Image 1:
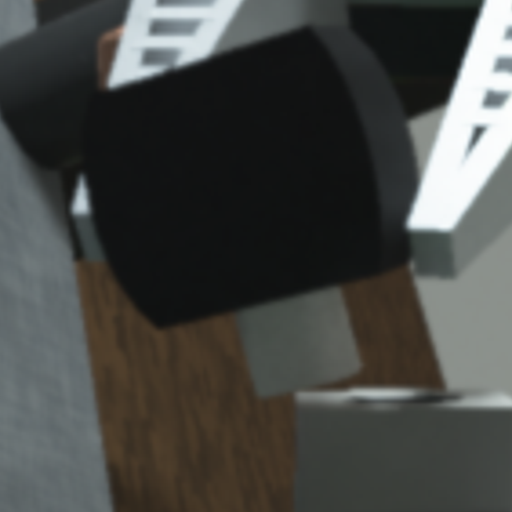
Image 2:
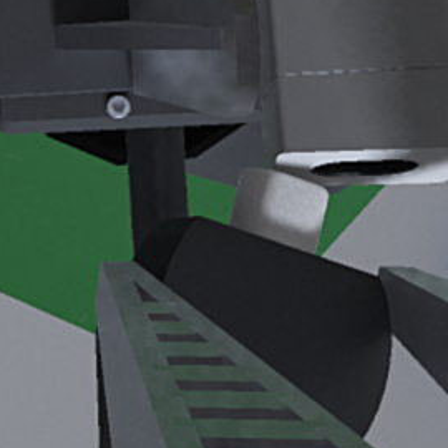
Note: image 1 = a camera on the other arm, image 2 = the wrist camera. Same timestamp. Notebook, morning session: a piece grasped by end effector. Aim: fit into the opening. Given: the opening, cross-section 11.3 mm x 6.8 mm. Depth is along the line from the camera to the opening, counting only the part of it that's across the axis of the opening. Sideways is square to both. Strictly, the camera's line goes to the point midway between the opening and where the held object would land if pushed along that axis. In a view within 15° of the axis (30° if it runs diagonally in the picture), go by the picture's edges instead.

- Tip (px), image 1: [309, 383]
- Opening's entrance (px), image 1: [403, 398]
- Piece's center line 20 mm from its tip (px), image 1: [254, 184]
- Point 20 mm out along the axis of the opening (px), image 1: [405, 194]
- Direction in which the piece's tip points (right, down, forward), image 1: [0.26, 0.96, 0.06]
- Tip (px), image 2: [285, 180]
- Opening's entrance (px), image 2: [363, 168]
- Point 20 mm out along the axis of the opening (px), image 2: [381, 329]
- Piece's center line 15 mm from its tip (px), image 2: [258, 295]
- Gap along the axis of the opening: 1.5 mm
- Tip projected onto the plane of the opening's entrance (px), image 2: [283, 169]
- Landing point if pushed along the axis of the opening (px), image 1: [309, 398]
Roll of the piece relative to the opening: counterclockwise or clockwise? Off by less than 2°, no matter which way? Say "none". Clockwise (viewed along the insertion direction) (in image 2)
Clockwise
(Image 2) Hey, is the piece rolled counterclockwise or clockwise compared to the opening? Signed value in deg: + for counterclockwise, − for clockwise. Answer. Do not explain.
-27
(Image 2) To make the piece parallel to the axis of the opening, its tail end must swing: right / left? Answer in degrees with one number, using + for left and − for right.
-16
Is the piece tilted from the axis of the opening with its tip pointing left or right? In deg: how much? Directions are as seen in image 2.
16° right
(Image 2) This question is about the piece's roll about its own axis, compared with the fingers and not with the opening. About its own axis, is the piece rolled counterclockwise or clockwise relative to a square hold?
Clockwise
